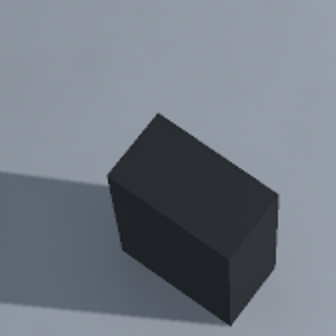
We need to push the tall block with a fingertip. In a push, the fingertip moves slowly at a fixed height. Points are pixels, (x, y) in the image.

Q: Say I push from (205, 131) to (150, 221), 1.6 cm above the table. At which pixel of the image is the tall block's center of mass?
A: (195, 224)

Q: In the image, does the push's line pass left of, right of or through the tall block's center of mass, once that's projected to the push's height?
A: Left of it

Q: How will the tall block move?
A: It slides, and turns counterclockwise by about 35° (seen from above).
